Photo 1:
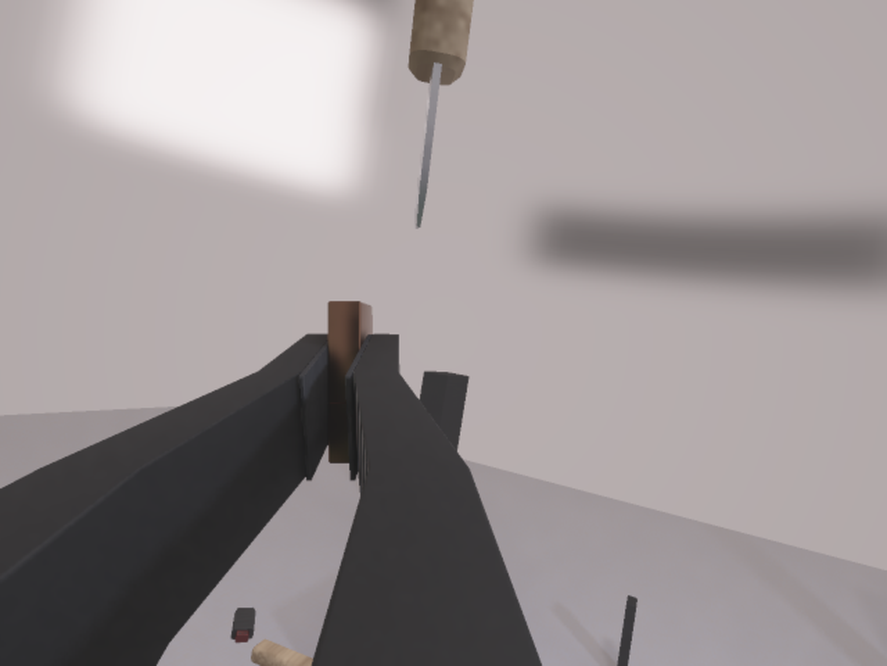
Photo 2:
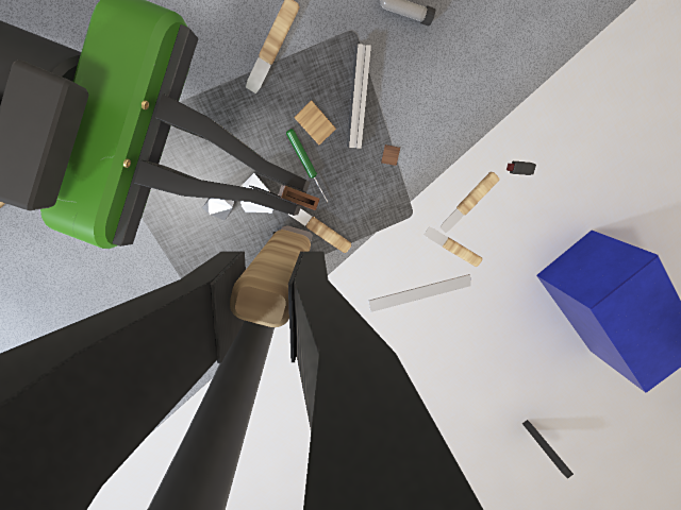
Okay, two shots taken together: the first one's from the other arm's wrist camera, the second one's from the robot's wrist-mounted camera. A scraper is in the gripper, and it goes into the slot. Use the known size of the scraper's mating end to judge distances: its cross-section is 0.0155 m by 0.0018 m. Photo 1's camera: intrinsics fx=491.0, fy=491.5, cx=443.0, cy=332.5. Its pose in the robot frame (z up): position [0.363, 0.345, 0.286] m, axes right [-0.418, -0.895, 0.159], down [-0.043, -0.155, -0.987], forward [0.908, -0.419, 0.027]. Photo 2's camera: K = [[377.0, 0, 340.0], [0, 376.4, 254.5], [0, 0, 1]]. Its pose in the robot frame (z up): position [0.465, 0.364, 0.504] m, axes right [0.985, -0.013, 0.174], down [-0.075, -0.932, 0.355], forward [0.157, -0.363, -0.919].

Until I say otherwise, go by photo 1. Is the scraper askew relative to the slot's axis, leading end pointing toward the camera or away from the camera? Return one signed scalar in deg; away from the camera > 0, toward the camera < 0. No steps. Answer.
+10
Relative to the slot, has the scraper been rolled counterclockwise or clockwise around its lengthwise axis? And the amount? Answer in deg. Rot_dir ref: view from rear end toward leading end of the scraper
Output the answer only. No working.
Counterclockwise, 5 deg
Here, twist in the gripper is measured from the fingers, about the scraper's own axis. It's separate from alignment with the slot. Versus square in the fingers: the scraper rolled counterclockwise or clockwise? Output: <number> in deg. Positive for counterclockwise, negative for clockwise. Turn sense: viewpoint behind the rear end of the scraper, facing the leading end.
-16
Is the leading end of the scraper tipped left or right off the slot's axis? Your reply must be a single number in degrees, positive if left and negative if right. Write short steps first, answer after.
Leading end at (417, 227)
30 mm back along its center line: (432, 97)
If it were straight, that would be at (417, 104)
The difference has a component of 13.7 px right
At about 4.19 px/mm, that's 13.7 / 4.19 = 3.3 mm
Its rear end leans asin(3.3 / 30) = 6° that way, so its leading end points left
Answer: +6
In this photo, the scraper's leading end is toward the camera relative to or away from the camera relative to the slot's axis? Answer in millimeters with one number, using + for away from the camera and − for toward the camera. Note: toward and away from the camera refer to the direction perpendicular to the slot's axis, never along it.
+1.1
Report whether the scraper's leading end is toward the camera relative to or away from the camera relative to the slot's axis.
Away
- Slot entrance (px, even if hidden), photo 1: (351, 303)
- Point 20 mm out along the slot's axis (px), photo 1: (351, 219)
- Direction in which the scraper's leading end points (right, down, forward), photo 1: [-0.13, 0.98, 0.17]
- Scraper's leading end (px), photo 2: (298, 229)
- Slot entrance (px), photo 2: (300, 198)
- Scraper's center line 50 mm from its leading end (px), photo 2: (286, 254)
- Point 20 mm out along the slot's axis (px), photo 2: (304, 200)
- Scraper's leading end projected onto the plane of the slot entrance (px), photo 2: (295, 225)
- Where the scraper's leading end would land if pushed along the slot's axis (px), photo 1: (417, 303)
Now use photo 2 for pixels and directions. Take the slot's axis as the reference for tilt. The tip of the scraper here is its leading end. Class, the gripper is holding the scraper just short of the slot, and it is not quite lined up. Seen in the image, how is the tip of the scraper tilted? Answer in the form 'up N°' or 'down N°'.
up 3°
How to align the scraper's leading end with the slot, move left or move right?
Right
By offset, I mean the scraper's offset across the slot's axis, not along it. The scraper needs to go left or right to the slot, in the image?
Right
